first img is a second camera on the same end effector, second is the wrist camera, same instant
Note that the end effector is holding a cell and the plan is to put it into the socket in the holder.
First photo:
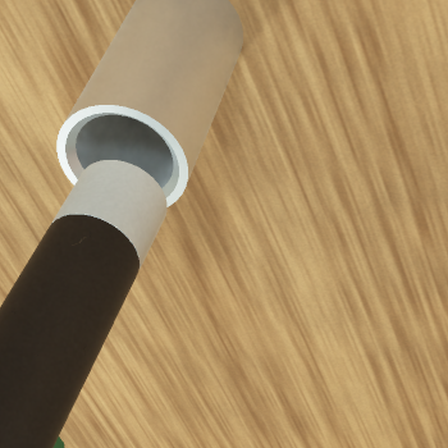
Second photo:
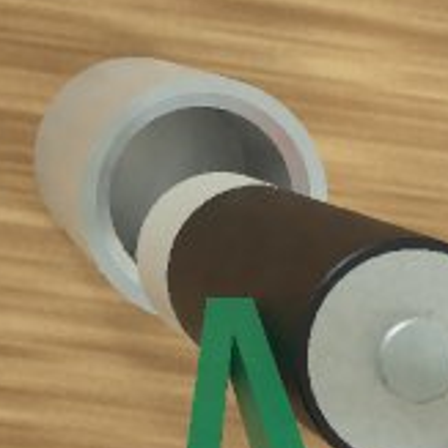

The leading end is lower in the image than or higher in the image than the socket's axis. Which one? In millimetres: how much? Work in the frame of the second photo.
lower, 5 mm
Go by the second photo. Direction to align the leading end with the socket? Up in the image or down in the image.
up
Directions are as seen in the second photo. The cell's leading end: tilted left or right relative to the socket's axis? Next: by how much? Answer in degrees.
left, 2 deg
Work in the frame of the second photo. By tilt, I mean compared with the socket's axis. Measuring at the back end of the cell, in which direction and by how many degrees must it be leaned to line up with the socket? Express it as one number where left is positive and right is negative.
+2°
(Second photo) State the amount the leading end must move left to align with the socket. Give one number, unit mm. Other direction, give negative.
-1
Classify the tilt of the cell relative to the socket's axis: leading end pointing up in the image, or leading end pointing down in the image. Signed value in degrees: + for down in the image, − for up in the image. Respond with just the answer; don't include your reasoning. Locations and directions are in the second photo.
1
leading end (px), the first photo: [122, 196]
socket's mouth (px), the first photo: [121, 161]
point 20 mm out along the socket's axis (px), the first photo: [89, 226]
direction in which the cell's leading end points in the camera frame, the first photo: [0.36, -0.65, 0.67]
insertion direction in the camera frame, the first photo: [0.33, -0.67, 0.67]
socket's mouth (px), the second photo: [203, 200]
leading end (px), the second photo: [220, 256]
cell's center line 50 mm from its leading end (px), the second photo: [357, 328]
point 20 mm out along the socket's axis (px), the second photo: [239, 222]
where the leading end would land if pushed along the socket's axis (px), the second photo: [199, 241]
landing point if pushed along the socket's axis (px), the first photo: [141, 157]
